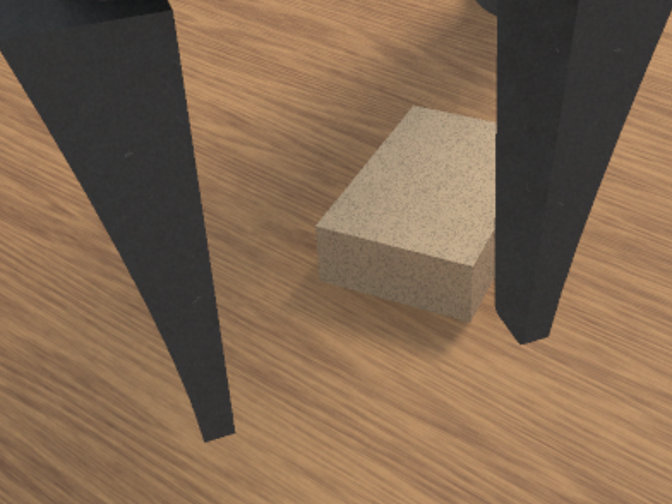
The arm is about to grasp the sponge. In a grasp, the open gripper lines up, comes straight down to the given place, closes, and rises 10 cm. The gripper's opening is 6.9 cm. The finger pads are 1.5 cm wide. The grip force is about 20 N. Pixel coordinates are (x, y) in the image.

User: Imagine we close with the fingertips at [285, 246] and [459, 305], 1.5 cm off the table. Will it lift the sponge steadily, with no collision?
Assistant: No.
